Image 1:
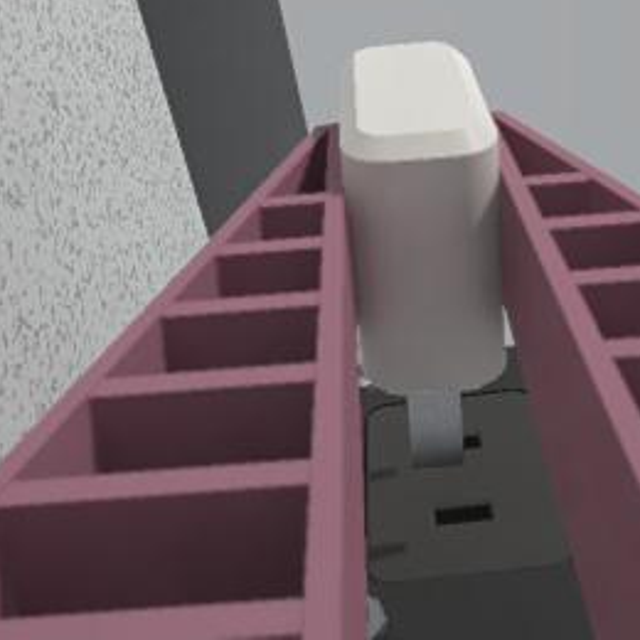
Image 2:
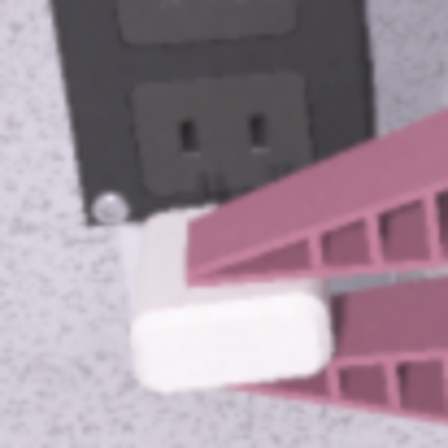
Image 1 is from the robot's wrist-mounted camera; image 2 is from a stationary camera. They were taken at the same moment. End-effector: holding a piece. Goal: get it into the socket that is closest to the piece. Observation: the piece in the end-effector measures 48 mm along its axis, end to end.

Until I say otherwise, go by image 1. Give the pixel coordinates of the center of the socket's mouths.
(457, 475)
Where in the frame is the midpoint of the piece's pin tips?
(432, 427)
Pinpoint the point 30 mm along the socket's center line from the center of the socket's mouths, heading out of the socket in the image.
(427, 287)
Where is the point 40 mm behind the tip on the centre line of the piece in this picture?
(413, 150)
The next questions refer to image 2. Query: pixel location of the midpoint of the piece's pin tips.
(239, 181)
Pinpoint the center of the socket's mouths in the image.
(223, 135)
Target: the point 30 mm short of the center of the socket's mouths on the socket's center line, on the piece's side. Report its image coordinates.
(216, 242)
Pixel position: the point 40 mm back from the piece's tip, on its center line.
(232, 318)
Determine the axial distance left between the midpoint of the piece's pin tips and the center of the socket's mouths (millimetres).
11.0 mm
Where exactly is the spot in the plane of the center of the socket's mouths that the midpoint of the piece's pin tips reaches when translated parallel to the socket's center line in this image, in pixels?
(241, 143)
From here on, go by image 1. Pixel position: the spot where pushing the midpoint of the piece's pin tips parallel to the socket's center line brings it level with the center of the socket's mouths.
(443, 494)
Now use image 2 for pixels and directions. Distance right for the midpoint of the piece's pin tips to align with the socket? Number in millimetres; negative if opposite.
-3.4
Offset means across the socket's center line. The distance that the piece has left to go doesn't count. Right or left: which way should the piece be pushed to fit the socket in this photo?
It should be pushed to the left.
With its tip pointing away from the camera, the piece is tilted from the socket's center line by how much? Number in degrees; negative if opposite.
5
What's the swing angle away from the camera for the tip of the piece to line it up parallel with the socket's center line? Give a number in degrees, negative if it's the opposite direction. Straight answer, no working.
-5
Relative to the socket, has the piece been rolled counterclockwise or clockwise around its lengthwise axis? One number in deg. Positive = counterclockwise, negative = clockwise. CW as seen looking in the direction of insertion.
2
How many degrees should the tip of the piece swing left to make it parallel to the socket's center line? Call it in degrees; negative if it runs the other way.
0
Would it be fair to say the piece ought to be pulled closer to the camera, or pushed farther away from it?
pulled
